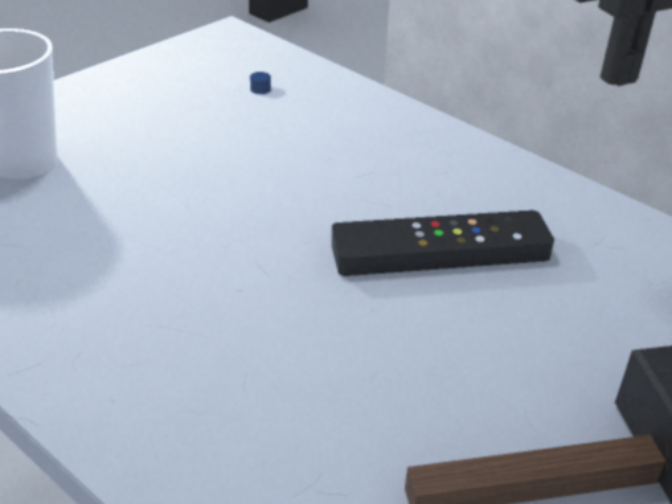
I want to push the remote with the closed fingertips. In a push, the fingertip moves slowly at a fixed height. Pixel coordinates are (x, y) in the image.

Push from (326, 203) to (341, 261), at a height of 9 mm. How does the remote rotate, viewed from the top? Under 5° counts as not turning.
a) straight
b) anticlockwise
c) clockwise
b

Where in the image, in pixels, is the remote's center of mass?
(442, 241)

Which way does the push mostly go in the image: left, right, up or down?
down
